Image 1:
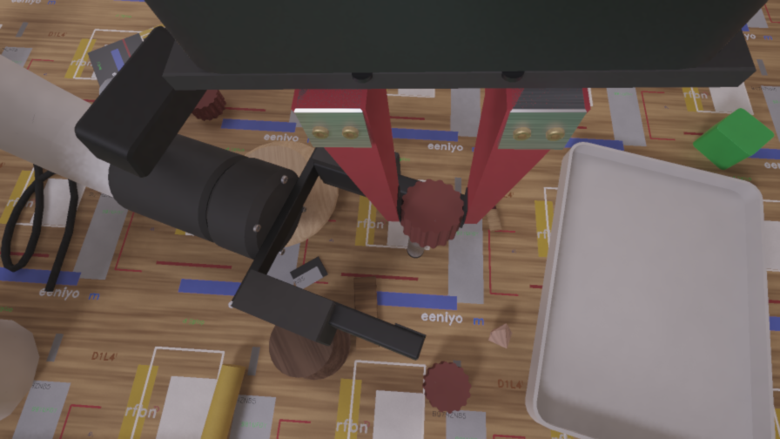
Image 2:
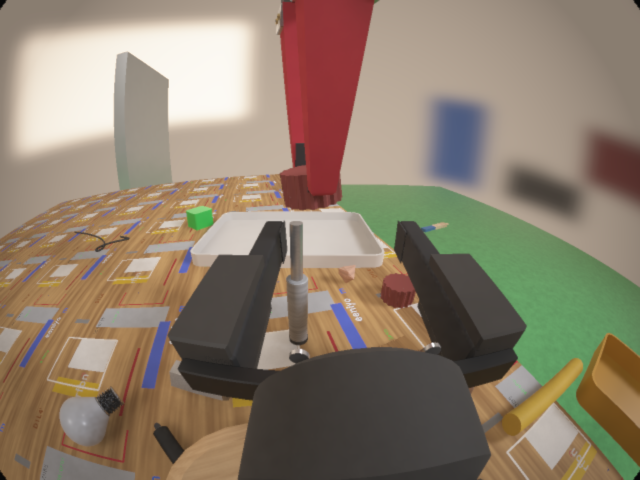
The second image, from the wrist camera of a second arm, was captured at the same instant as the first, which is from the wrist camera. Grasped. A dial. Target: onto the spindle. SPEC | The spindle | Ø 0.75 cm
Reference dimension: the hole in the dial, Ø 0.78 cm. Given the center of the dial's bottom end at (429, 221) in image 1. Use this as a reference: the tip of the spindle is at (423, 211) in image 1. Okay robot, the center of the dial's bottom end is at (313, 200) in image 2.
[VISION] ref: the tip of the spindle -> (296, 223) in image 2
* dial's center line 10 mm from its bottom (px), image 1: (431, 212)
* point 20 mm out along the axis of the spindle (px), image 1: (426, 198)
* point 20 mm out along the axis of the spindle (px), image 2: (296, 187)
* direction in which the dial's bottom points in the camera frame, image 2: [0.11, 0.89, 0.45]
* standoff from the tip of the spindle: 11.6 mm
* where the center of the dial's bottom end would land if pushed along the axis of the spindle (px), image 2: (312, 220)
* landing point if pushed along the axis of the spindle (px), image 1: (428, 228)
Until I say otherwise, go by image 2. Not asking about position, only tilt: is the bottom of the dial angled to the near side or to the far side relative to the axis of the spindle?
far side
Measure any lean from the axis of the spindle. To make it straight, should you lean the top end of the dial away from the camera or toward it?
away
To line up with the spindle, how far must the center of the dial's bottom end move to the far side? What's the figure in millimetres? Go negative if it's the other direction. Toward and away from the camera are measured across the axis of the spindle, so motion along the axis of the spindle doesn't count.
-5.2
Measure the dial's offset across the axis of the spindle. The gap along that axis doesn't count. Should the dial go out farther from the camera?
No
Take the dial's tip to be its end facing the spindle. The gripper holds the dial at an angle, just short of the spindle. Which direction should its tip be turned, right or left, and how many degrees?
Left, 8.4 degrees
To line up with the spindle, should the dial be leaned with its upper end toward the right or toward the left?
Its upper end should be leaned toward the right.
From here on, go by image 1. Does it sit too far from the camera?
No.
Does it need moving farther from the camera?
Yes.
